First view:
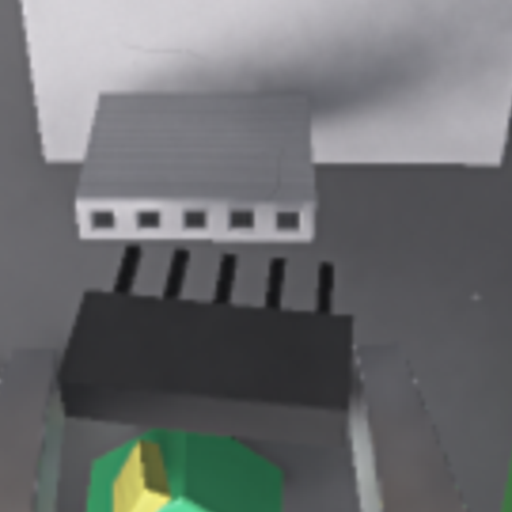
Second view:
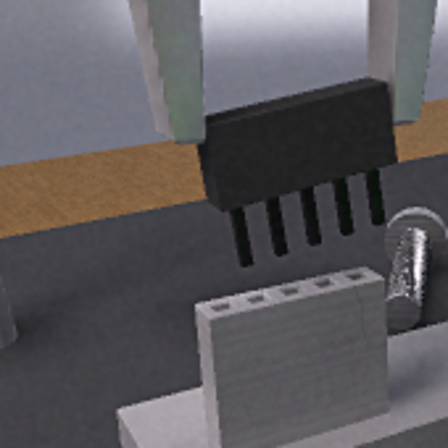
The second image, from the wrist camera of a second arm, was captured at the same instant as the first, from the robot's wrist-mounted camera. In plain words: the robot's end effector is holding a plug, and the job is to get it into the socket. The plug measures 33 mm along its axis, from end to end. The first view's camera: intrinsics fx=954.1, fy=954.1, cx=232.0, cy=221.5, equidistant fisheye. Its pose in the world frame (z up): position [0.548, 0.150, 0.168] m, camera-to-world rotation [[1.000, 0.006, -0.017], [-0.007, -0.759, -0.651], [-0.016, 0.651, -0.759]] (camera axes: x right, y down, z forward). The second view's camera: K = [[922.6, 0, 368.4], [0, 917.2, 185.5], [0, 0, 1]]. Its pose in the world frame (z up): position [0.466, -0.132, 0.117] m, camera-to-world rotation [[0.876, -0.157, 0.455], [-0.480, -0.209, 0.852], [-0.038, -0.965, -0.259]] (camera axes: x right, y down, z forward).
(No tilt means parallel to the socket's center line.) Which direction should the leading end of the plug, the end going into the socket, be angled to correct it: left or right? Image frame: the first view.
left
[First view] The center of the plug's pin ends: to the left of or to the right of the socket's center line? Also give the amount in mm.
right, 6.0 mm
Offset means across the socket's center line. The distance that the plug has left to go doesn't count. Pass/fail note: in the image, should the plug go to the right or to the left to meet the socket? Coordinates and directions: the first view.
To the left
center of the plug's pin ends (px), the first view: [229, 258]
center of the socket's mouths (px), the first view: [195, 221]
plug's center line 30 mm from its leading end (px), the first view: [203, 401]
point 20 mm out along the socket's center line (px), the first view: [189, 304]
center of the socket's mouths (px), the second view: [292, 289]
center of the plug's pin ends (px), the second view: [314, 243]
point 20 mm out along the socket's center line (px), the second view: [286, 202]
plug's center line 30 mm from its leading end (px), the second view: [293, 111]
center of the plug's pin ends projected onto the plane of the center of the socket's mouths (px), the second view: [317, 284]
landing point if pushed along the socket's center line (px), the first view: [230, 221]
